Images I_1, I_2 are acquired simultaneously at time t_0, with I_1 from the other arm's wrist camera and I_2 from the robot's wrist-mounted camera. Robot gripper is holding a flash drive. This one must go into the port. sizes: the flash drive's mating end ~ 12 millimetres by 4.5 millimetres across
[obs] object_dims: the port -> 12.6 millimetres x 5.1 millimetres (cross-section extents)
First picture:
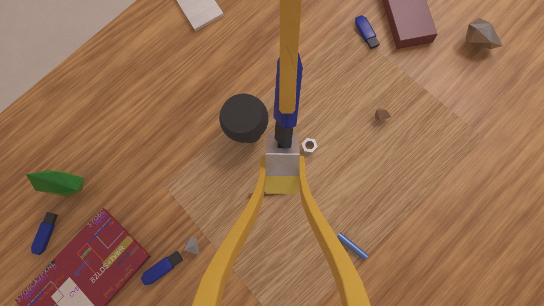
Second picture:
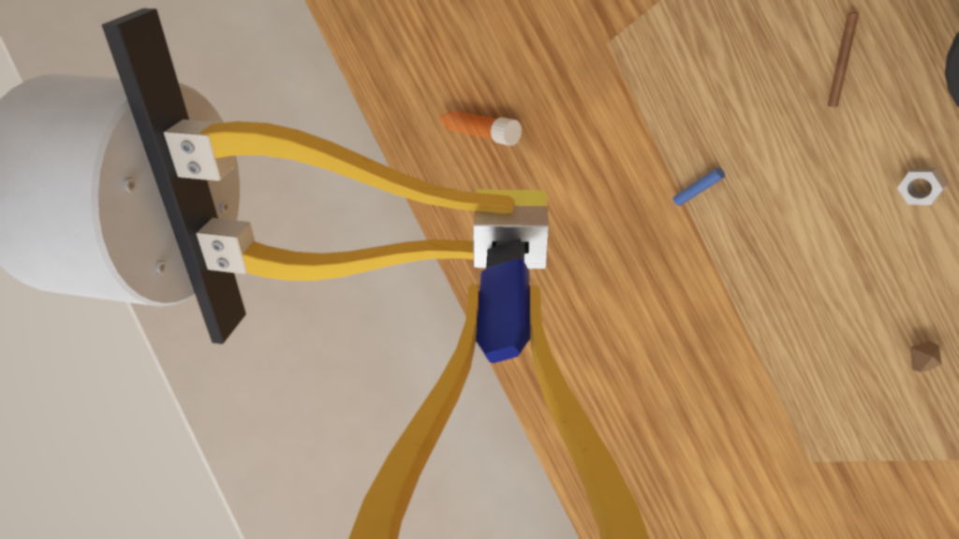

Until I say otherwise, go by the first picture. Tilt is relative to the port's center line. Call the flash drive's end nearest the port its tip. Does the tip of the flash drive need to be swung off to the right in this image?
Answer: Yes.
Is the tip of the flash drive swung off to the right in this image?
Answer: No.
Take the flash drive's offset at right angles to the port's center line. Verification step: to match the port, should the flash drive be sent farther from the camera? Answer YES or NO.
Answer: YES
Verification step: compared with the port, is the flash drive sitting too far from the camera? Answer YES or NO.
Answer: NO
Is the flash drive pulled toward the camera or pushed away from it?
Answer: pulled
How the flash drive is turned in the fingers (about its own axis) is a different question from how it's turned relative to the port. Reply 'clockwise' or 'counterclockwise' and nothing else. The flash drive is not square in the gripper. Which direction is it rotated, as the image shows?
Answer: counterclockwise
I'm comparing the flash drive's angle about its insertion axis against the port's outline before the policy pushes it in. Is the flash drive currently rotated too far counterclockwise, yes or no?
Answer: Yes.
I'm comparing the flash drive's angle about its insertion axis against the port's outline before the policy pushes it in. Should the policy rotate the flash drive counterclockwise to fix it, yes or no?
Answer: No.
